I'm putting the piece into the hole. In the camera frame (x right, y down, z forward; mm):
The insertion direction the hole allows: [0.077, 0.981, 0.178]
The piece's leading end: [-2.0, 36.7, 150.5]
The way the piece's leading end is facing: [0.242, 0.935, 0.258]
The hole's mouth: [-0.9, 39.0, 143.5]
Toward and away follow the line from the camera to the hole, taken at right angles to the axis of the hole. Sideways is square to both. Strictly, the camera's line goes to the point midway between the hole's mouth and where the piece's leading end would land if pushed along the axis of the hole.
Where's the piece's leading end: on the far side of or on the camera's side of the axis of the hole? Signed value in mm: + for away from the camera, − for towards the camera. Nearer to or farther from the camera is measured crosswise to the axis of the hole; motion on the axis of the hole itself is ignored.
7.3

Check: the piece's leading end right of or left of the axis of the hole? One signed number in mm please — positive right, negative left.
-0.7

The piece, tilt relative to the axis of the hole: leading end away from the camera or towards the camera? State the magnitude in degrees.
away, 4.6 degrees

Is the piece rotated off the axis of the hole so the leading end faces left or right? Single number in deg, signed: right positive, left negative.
9.9
